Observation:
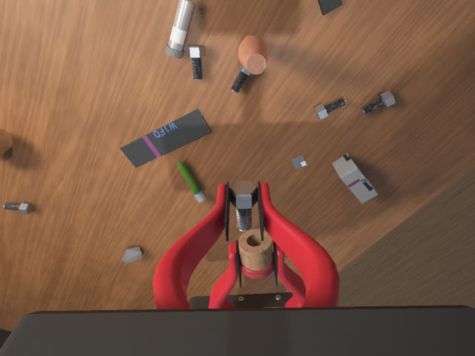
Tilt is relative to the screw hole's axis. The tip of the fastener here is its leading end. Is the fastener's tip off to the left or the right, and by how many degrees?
The left, 4°

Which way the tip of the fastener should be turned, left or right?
It should be turned to the right.

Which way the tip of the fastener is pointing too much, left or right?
It points too much to the left.

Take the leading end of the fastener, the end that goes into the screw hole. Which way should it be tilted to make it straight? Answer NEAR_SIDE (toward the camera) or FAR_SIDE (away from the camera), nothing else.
NEAR_SIDE

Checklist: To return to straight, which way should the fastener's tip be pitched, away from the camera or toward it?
The tip should be pitched 5° toward the camera.

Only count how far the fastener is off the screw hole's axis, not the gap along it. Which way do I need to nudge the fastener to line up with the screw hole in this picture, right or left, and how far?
Right, 5.8 mm

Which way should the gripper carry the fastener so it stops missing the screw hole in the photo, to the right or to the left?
It should carry it to the right.
